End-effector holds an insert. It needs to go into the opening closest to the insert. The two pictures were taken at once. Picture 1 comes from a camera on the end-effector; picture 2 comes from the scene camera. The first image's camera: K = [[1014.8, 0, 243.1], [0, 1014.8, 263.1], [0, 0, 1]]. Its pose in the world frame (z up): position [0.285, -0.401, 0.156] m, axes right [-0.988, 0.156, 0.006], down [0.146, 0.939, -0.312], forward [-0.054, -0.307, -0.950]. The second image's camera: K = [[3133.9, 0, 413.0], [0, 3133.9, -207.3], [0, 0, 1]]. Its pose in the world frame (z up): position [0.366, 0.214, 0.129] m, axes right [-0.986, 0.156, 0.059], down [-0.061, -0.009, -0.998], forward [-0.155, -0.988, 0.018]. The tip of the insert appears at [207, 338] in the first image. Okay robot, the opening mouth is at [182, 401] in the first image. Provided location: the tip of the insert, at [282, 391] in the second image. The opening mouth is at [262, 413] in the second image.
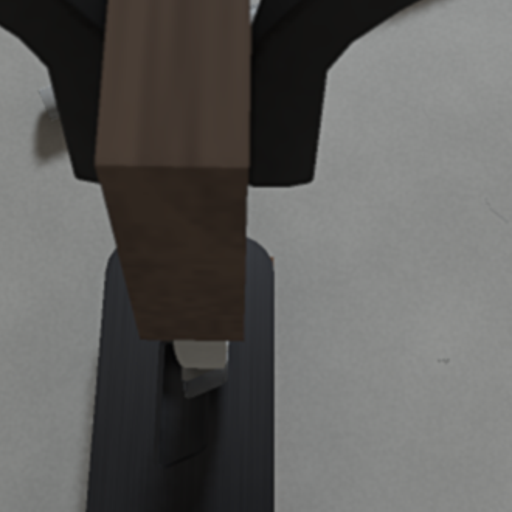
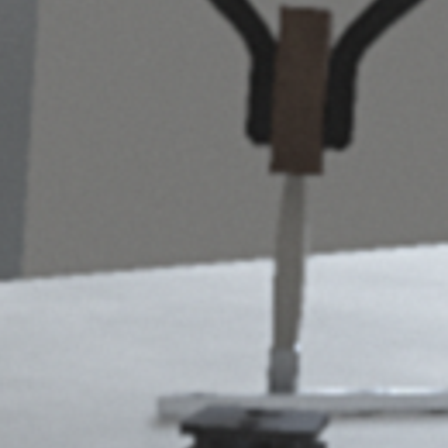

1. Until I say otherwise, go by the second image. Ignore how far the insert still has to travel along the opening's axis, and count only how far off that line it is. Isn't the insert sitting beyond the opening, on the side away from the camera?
Yes
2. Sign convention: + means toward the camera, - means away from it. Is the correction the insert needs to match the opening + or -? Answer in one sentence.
The correction is +.
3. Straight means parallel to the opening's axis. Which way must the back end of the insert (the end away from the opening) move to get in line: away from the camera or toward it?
Away from the camera
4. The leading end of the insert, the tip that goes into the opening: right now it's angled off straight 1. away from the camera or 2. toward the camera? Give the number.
1
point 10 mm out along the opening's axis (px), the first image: [179, 377]
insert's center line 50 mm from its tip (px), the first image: [195, 169]
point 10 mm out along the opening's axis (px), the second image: [265, 363]
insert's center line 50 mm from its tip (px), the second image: [298, 150]
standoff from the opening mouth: 4.3 mm
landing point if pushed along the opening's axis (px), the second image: [281, 412]
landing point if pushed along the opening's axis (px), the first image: [208, 349]
